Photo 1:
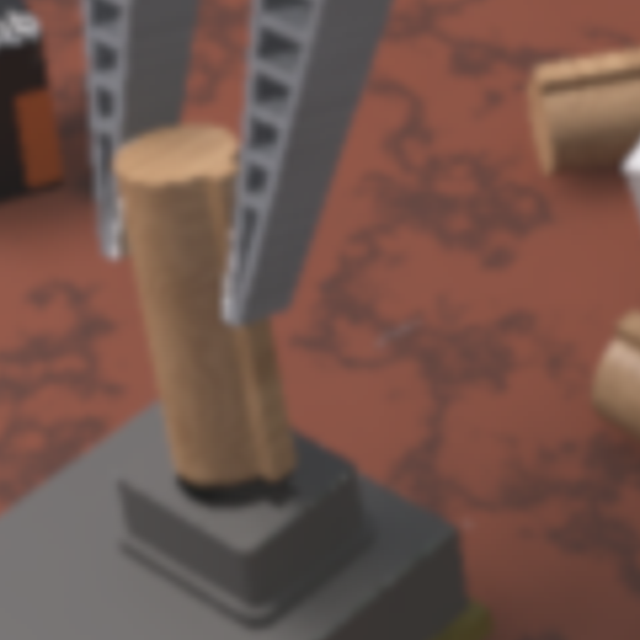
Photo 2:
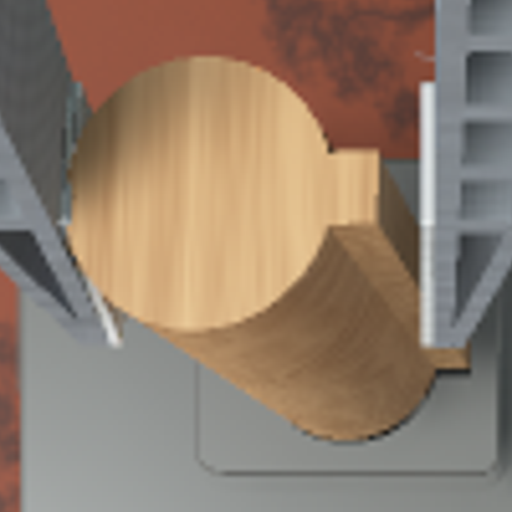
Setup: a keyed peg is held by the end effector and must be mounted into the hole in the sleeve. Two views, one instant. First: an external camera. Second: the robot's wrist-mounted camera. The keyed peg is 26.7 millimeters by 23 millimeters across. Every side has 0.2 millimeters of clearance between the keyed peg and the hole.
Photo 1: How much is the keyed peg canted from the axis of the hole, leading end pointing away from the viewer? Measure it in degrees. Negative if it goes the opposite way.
-10
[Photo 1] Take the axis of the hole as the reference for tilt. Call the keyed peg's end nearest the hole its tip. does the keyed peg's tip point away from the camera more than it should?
no
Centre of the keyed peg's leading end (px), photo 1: (232, 450)
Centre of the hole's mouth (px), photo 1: (235, 468)
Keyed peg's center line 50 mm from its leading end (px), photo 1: (188, 223)
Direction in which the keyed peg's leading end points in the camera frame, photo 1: [0.13, 0.91, 0.40]
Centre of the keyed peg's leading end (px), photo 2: (346, 346)
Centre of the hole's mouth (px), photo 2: (348, 350)
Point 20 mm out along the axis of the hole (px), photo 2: (340, 332)
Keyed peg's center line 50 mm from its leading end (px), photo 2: (242, 239)
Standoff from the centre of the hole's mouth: 4.5 mm
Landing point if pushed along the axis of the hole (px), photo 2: (348, 350)
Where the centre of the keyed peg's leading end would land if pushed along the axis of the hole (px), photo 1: (235, 468)
